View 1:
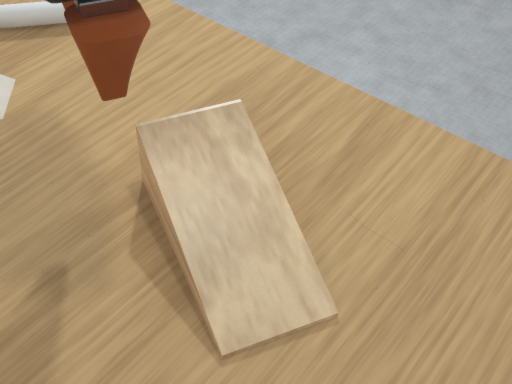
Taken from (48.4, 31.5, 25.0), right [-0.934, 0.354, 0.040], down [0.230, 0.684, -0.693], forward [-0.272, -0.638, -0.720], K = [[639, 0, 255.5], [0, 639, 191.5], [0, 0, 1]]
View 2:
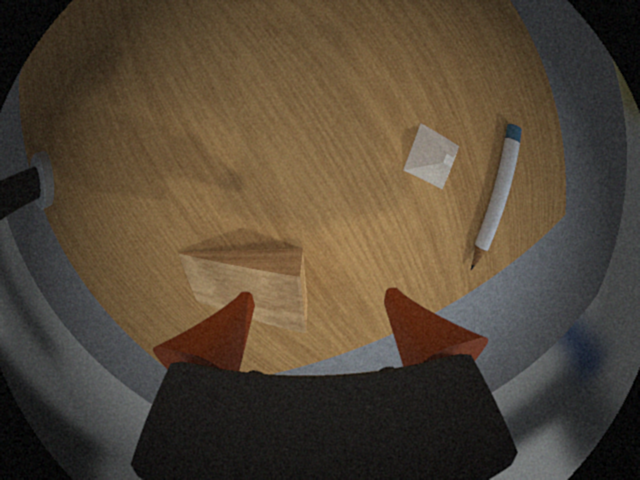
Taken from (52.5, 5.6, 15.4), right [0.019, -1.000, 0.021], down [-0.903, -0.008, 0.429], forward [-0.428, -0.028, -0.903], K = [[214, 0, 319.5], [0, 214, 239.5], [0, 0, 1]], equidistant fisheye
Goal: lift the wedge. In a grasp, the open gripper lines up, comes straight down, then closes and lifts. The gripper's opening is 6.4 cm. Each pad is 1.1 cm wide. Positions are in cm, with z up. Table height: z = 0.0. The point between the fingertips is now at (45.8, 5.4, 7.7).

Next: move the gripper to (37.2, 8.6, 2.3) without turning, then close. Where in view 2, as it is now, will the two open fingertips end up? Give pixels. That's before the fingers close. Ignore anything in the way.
(248, 328) and (316, 329)

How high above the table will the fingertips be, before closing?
2.3 cm

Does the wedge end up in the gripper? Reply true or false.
false

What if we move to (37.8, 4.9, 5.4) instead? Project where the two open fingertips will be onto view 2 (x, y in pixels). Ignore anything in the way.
(282, 354) and (362, 351)

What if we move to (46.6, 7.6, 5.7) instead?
(221, 262) and (336, 261)
